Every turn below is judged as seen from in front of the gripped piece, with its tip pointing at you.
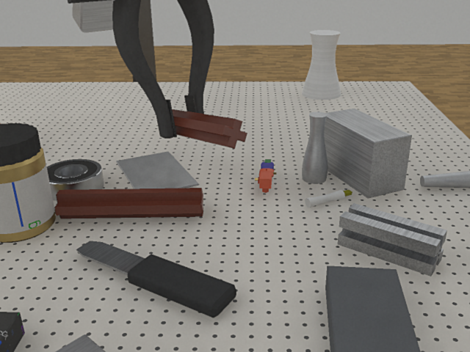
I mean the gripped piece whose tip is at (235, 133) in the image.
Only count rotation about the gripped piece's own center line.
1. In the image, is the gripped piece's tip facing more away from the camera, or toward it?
toward
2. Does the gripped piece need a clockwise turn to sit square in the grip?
no
